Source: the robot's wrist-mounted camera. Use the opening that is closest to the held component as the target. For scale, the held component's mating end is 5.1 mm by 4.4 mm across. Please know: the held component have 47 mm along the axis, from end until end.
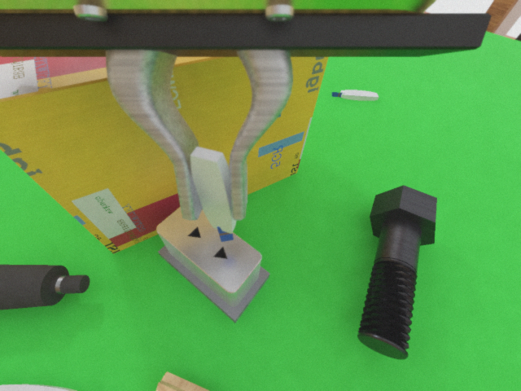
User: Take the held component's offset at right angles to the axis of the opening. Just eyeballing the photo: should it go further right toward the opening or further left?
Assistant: It should go further left.
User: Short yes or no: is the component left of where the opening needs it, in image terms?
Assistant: No
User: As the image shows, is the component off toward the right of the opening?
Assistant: Yes
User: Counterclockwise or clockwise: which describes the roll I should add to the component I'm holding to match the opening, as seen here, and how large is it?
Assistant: Clockwise, 18°.
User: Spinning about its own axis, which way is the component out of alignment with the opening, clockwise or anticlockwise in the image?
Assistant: It's out anticlockwise.
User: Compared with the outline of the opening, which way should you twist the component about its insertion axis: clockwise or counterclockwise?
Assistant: Twist it clockwise.
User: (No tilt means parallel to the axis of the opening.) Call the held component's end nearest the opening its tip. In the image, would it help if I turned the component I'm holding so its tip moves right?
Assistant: No
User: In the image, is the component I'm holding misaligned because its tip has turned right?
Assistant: Yes
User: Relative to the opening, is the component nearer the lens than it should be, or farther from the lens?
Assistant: Farther
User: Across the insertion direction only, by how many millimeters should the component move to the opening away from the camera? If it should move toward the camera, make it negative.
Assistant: -2 mm
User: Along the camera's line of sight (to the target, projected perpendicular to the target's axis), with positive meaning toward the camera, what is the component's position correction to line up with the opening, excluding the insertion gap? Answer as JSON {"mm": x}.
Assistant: {"mm": 2}
